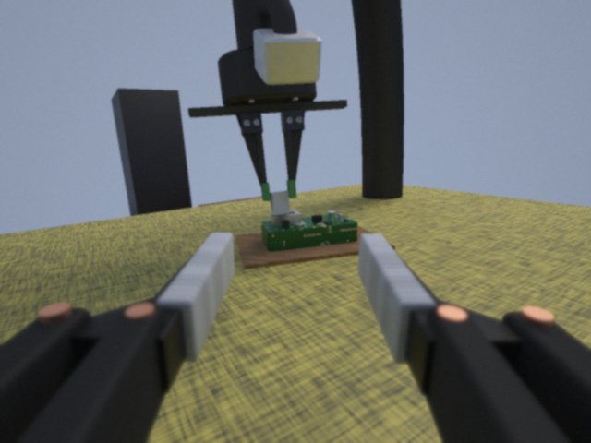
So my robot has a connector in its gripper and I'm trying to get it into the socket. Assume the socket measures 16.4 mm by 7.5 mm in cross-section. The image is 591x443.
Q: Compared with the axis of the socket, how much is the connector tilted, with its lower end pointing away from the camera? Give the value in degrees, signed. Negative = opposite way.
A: -5
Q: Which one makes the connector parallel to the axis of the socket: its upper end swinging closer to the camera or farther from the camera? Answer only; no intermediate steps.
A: Closer
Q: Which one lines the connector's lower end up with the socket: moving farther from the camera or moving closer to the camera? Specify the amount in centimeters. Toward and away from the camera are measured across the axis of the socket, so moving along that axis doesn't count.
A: Can't tell exactly from this view: probably between 0.60 cm closer and 1.20 cm farther. A closer look or another angle would help.
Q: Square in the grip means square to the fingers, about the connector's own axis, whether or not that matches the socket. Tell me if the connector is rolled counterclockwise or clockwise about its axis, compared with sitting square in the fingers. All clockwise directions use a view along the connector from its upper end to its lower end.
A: Counterclockwise
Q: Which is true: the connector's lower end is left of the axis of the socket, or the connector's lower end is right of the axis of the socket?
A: Left
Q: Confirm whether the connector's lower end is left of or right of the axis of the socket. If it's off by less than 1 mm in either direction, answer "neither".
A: Left
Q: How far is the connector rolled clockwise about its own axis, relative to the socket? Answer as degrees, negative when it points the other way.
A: -16
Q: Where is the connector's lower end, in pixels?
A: (281, 214)
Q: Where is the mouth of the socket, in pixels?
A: (285, 213)
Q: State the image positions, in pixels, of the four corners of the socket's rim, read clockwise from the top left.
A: (275, 213), (293, 211), (295, 213), (277, 215)
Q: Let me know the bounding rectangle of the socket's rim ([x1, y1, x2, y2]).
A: [275, 211, 295, 215]
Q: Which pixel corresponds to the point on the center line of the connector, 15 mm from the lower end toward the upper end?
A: (279, 197)
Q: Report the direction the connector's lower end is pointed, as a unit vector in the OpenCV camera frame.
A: [0.09, 0.98, 0.16]
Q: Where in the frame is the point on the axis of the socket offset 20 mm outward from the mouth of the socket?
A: (284, 191)
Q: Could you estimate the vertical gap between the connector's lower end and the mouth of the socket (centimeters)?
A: 0.05 cm
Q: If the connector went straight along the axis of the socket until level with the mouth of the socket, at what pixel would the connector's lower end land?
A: (281, 214)
